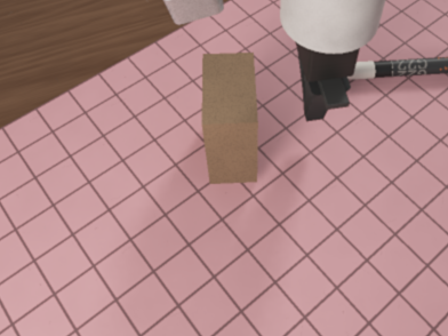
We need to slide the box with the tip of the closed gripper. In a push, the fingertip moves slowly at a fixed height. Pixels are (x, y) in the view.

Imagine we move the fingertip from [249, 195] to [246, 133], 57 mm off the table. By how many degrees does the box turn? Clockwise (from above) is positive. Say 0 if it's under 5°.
-12
